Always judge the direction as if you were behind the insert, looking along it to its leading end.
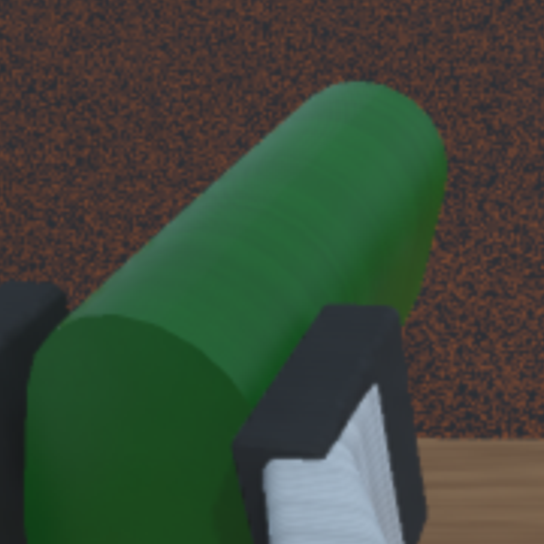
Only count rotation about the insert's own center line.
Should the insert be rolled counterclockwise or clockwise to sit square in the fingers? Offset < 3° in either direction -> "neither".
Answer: counterclockwise
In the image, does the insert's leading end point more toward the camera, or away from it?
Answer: away
